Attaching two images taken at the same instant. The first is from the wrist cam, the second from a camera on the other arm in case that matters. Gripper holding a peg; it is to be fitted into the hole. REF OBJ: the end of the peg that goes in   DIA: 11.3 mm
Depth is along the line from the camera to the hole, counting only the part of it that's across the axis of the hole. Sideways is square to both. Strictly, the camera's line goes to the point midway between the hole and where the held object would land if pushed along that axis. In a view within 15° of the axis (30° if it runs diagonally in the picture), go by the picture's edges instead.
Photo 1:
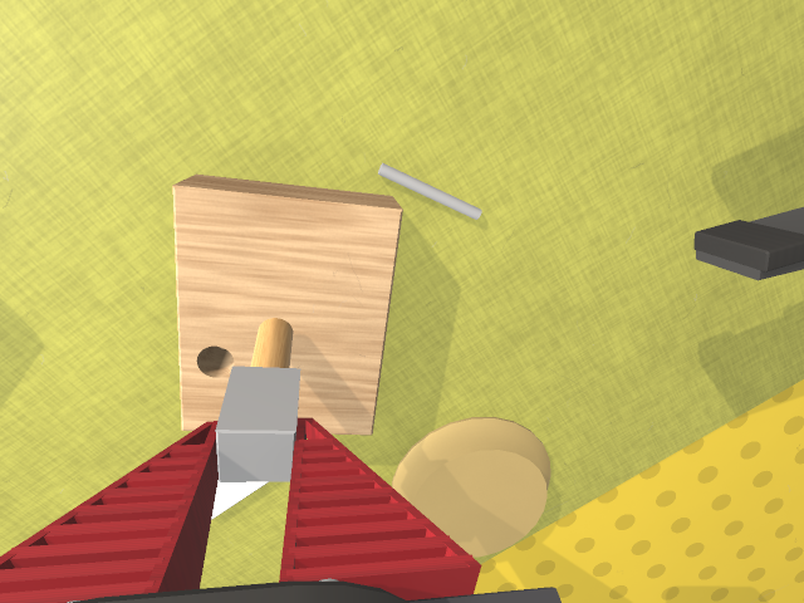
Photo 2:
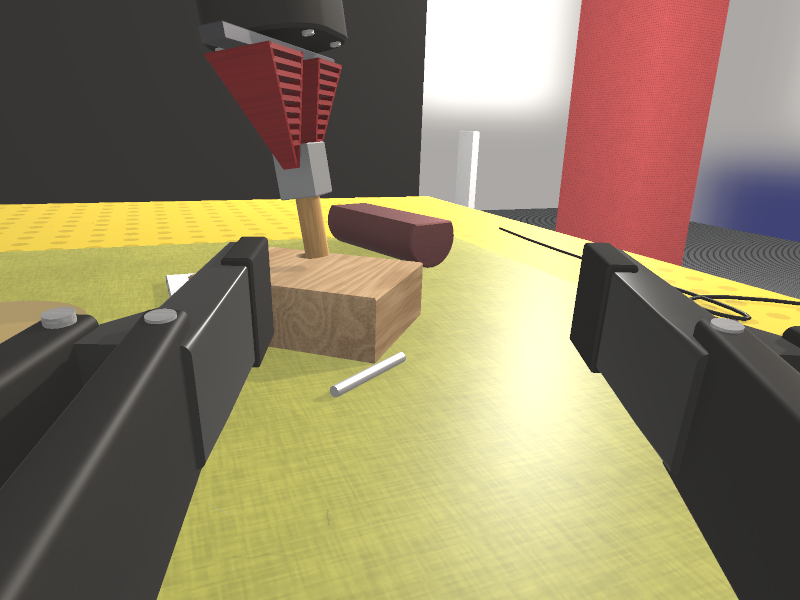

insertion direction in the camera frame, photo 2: [-0.03, 0.96, 0.29]
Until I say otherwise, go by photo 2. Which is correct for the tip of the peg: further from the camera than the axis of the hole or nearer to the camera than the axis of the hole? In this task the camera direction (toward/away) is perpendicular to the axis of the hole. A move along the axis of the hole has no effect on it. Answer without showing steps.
nearer
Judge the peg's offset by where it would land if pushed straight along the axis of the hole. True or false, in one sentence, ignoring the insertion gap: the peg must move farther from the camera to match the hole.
True, it must move farther from the camera.
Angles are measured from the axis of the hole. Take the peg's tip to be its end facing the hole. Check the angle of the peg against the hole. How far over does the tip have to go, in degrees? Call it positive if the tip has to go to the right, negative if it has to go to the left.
-9°
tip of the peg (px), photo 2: x=317, y=256
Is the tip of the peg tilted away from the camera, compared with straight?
No
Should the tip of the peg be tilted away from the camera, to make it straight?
Yes
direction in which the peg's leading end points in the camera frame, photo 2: [0.14, 0.96, 0.26]
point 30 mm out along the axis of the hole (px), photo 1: x=192, y=412
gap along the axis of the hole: 5.5 mm
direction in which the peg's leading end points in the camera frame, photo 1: [-0.12, -0.52, 0.85]
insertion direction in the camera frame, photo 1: [-0.13, -0.37, 0.92]
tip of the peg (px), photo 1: x=275, y=332
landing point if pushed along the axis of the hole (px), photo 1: x=277, y=325
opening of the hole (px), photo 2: x=307, y=255
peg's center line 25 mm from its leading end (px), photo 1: x=268, y=382
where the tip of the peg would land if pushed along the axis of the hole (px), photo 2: x=317, y=267
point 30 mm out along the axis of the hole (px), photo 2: x=306, y=198
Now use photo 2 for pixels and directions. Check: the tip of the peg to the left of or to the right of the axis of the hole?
right
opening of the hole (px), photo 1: x=215, y=362
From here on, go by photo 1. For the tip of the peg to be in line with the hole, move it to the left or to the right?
left
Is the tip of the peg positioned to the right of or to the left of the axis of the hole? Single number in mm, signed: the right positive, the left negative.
15.4
